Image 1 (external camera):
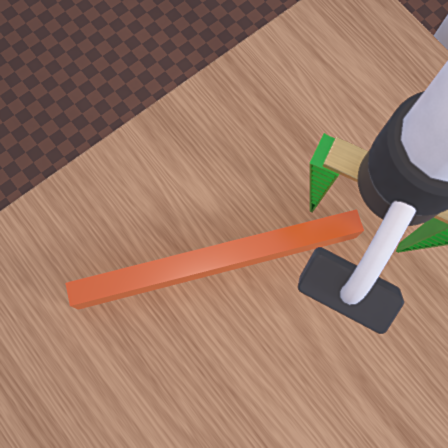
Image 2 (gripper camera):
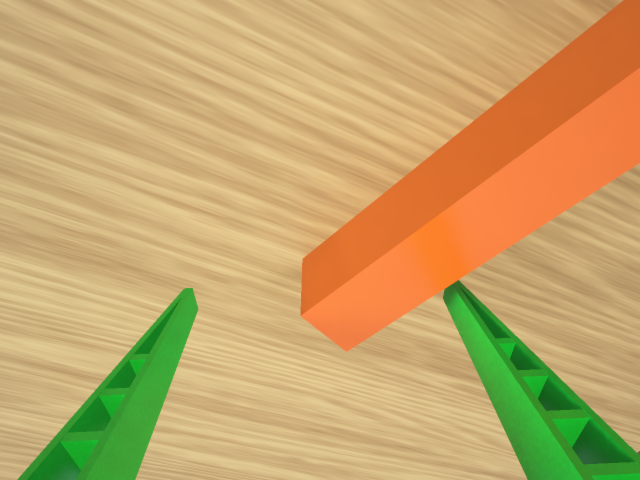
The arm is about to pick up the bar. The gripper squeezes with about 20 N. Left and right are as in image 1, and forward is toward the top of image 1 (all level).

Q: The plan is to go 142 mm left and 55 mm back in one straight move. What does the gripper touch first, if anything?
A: The bar
